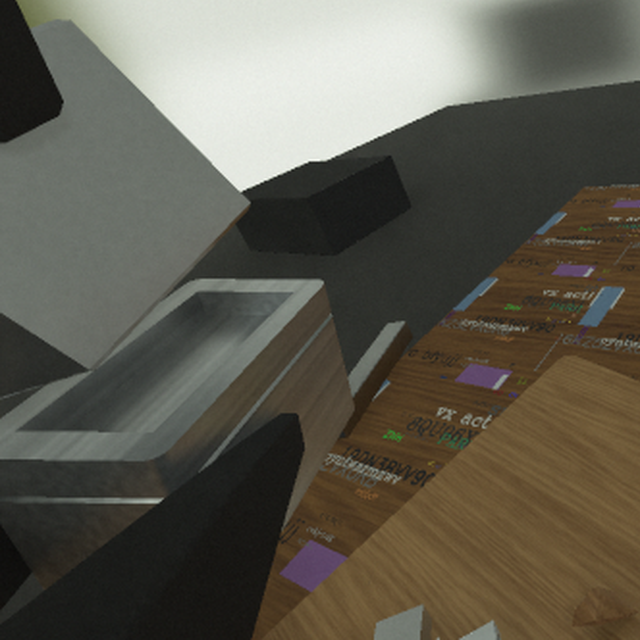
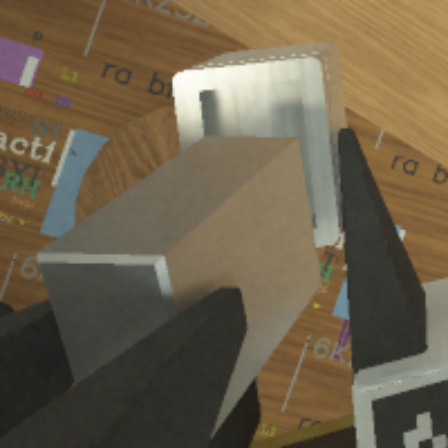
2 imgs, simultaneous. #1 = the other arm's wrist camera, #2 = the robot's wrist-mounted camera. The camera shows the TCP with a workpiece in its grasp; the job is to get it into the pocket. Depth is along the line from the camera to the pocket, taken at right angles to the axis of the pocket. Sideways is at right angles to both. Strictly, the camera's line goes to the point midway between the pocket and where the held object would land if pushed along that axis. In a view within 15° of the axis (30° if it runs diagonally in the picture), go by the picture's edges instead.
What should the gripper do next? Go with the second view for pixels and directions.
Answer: Swing the workpiece's rear end 20.7 degrees right and 13.0 degrees up in the image, pivoting on its leading end. Turn it 2.2 degrees counterclockwise, as seen from its rear end. Move the workpiece 0.3 cm left and 0.4 cm up in the image. Then slide it straight in.
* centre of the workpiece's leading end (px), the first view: [143, 291]
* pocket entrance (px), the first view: [179, 349]
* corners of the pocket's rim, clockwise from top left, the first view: [15, 431], [197, 291], [294, 292], [152, 432]
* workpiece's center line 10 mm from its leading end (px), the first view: [51, 219]
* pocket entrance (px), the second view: [259, 161]
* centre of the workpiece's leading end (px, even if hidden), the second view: [267, 209]
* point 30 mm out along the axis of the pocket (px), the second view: [191, 245]
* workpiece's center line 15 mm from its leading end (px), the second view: [188, 289]
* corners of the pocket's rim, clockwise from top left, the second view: [198, 91], [300, 78], [316, 227], [217, 246]
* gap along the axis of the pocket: 1.1 cm
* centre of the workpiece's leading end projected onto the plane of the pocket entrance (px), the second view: [283, 183]
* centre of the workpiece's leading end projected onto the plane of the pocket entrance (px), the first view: [176, 374]
